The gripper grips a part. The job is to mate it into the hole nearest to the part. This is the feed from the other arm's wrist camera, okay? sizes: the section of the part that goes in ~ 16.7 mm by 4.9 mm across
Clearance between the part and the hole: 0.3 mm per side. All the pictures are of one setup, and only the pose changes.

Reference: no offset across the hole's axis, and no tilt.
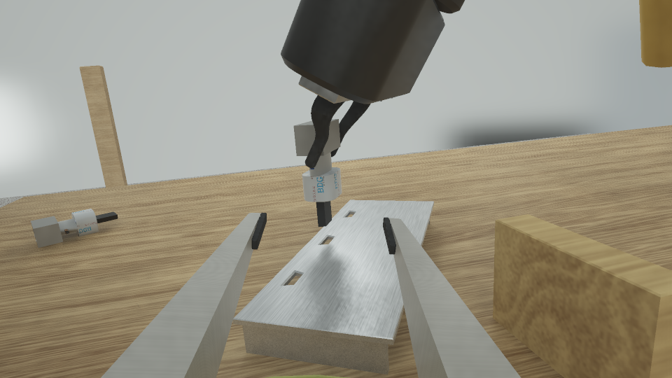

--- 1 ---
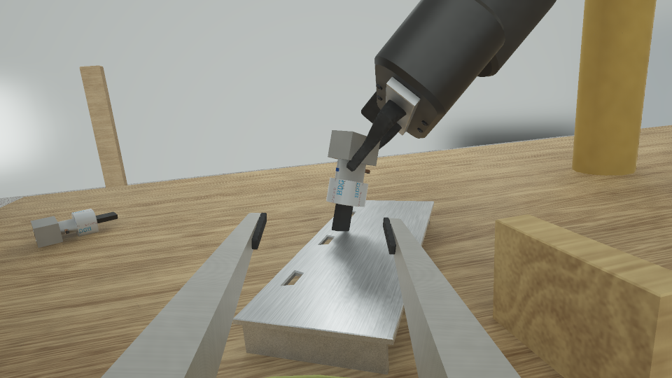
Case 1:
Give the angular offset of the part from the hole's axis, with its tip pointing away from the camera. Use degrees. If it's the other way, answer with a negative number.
-13
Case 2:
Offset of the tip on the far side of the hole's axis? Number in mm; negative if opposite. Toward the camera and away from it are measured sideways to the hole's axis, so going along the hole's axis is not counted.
9.4
